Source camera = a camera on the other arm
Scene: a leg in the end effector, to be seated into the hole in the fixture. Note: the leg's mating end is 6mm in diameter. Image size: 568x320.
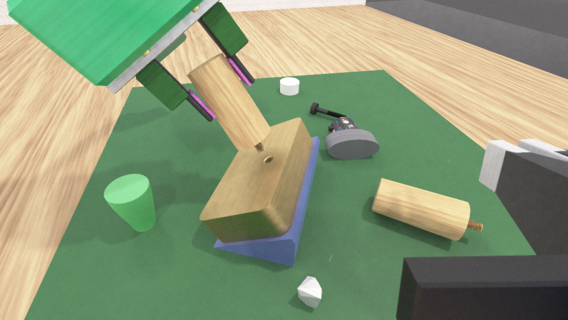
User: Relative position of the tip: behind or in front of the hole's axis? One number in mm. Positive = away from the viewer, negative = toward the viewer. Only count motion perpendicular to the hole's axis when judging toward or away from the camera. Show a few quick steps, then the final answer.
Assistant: Tip at [261, 150], hole at [268, 159]
Gap along the axis ≈ 3.5 mm
Pushed straight in, it lands at [264, 154]
Its miss has a component of 6.8 px away from the viewer
Scale that way ≈ 0.58 px/mm
Offset = 6.8 / 0.58 = 11.7 mm
So: +11.7

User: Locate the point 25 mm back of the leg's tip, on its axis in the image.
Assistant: [244, 124]

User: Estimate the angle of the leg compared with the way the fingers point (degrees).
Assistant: 11

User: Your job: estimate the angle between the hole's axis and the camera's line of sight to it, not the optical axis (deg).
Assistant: 63

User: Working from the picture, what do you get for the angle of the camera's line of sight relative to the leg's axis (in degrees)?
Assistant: 65
